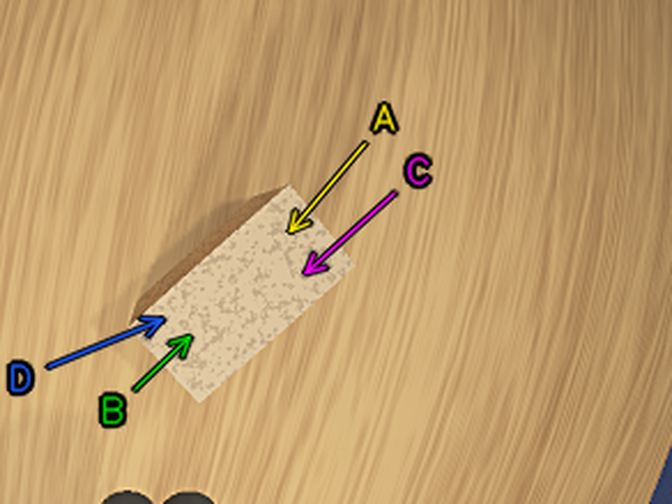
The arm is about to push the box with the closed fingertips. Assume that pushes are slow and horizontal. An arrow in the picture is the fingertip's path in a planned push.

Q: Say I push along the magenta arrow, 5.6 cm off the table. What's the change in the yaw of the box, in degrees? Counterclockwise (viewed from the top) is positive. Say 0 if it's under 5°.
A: -10
